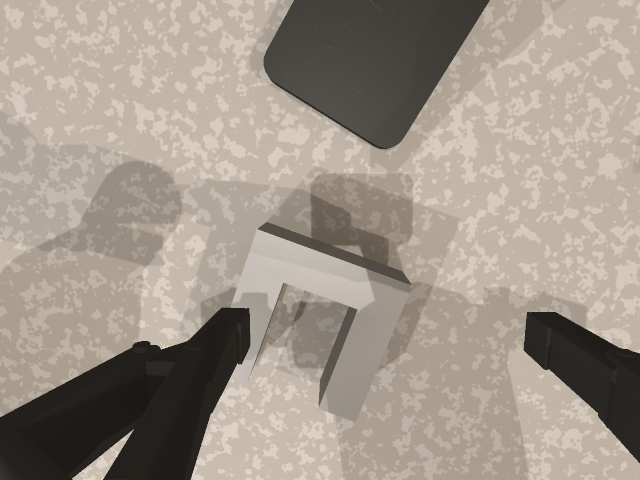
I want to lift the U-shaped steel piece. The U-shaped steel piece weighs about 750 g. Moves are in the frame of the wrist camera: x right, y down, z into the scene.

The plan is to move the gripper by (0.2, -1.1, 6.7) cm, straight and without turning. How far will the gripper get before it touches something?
About 3.6 cm

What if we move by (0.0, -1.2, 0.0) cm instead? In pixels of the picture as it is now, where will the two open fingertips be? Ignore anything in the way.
(250, 296) and (524, 299)

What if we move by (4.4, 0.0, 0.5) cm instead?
(364, 324) and (633, 328)

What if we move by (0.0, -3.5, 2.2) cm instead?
(257, 234) and (498, 236)

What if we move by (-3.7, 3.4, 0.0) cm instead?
(153, 417) and (425, 422)

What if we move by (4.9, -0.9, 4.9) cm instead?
(366, 287) and (575, 289)

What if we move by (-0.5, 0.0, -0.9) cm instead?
(230, 332) and (522, 336)
